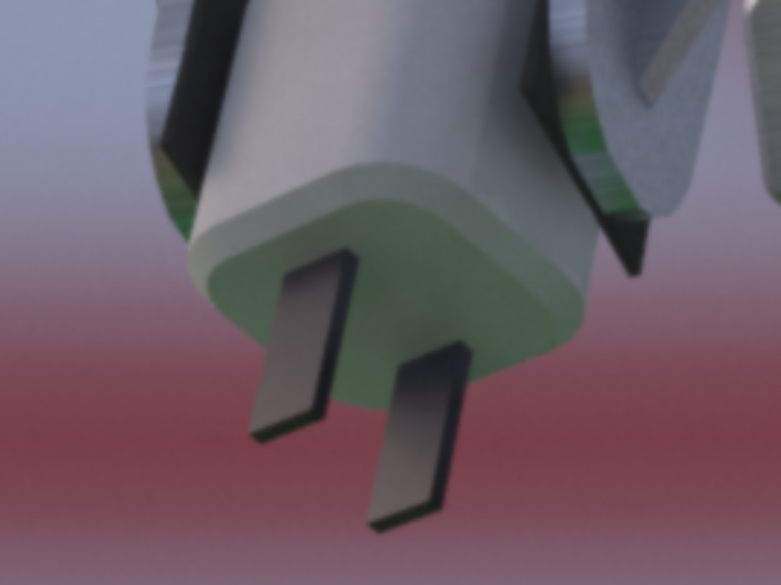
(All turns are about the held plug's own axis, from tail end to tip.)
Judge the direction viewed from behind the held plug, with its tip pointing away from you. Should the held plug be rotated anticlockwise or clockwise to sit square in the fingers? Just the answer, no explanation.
anticlockwise
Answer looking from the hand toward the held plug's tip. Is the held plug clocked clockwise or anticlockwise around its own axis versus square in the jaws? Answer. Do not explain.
clockwise
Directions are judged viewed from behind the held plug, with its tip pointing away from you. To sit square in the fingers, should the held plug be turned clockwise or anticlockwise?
anticlockwise
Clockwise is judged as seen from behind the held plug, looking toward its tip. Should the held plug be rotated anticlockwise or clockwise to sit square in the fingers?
anticlockwise
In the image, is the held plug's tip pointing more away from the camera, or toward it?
toward
